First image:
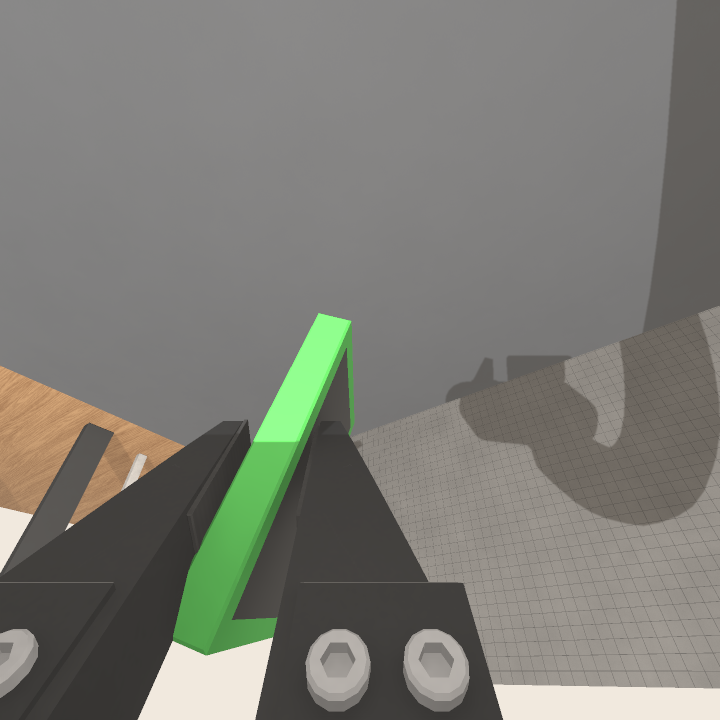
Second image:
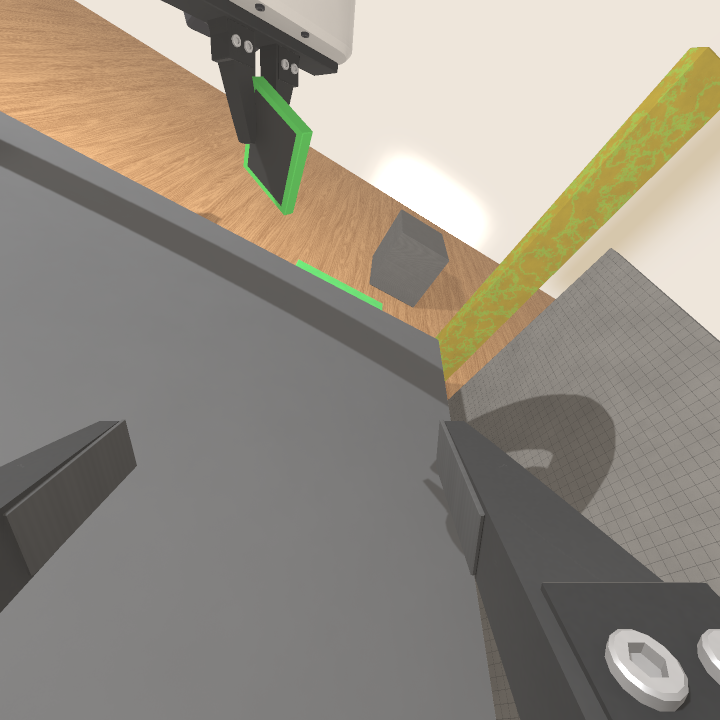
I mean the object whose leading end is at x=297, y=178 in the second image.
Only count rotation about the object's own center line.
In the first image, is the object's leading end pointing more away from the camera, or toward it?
Away
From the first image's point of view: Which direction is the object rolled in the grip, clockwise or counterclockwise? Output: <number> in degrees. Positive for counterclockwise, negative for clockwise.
-17.5
